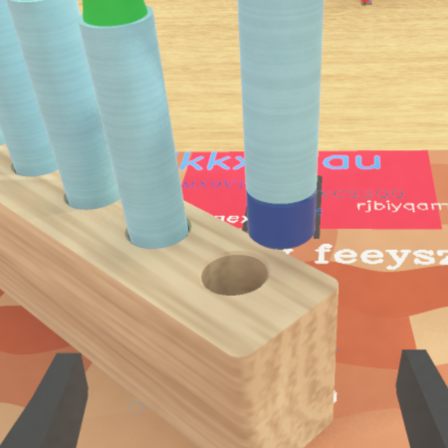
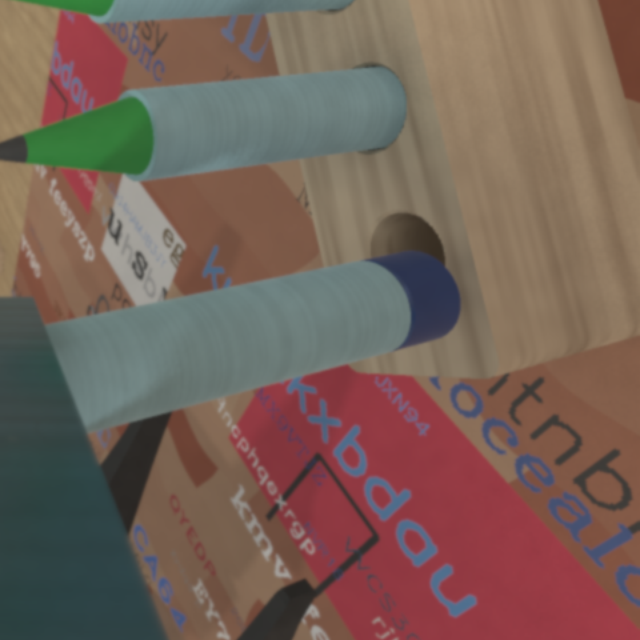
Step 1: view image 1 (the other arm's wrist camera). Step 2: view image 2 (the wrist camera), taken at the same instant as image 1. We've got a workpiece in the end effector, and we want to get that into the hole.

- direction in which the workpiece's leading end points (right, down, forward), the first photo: [0.03, 0.70, 0.71]
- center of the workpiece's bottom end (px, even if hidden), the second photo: [420, 294]
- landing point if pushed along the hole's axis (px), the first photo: [282, 264]
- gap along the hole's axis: 9.3 mm
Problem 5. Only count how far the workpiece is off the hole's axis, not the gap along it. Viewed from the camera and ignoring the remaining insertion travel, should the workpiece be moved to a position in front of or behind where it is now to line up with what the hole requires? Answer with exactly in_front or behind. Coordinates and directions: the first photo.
in_front
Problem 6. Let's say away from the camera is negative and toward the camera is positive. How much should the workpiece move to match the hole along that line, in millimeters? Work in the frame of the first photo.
+2.0 mm
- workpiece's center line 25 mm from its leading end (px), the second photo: [312, 320]
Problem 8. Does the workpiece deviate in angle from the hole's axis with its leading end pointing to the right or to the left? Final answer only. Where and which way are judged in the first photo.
left
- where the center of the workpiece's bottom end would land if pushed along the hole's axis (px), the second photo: [458, 286]
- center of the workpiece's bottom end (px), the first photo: [281, 233]
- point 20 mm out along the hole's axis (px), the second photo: [322, 271]
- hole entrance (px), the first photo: [234, 272]
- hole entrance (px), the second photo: [402, 255]
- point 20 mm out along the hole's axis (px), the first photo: [227, 202]
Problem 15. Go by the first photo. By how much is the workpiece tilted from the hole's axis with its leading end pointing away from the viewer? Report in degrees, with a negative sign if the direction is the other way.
-1
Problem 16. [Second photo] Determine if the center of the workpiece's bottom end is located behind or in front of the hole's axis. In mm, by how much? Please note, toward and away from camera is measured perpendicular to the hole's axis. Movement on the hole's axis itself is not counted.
9.7 mm in front
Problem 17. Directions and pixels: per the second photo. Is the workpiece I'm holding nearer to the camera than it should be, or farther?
It's nearer than it should be.
